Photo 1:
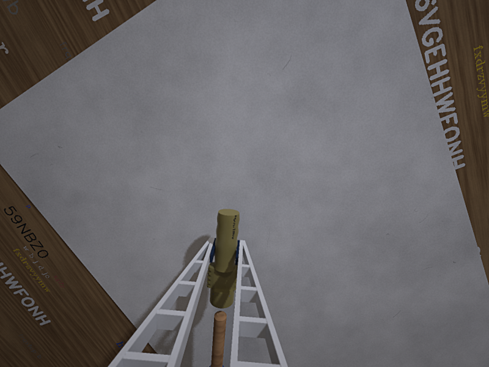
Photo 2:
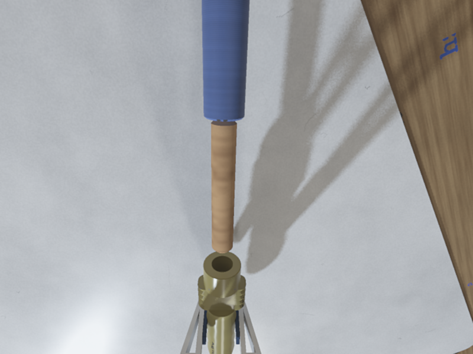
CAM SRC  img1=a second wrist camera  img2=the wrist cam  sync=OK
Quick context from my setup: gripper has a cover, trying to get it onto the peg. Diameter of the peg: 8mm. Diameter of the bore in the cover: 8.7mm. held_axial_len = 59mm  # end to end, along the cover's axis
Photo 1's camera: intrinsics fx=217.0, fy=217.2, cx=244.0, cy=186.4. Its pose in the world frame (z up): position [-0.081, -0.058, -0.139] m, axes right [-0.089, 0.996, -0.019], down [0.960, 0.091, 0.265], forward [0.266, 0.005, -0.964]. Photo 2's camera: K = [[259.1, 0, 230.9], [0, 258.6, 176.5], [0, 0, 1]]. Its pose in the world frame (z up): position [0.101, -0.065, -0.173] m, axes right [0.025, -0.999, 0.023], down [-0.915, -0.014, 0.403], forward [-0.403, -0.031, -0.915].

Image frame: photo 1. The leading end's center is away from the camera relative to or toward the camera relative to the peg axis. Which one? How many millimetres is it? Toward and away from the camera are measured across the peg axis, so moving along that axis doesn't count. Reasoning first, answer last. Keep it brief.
Photo 1: leading end at x=221, y=299, peg at x=220, y=313
Photo 2: leading end at x=222, y=263, peg at x=222, y=249
Let g be the gap along the axis, d the offset away from photo 1's camera, and s the offset to the right in photo 1
s ≈ 0.1 mm
In photo 1 it looks 7.7 mm out along the axis: 0.69 g + 0.72 d = 7.7
In photo 2 it looks 5.7 mm out along the axis: 0.77 g - 0.63 d - 0.04 s = 5.7
Solving: g = 9.1 mm, d = 2.0 mm
Final answer: away, 2.0 mm

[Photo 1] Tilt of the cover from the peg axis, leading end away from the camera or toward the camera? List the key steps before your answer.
If it were straight, the cover would be seen about 47° from end-on
It's seen about 51° from end-on
Its rear end leans 51 - 47 = 4° away from the camera, so its leading end points toward the camera
Final answer: toward
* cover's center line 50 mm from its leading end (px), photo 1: x=227, y=226
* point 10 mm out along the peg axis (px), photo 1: x=221, y=301
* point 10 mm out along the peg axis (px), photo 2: x=222, y=269
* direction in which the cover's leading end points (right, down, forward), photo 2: [0.03, -0.88, -0.47]
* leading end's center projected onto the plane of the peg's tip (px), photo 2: x=222, y=245
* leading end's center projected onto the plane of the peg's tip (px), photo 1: x=220, y=311

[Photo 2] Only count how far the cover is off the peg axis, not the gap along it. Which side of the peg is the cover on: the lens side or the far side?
the far side

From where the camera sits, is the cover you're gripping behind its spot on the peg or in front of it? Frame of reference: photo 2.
Behind
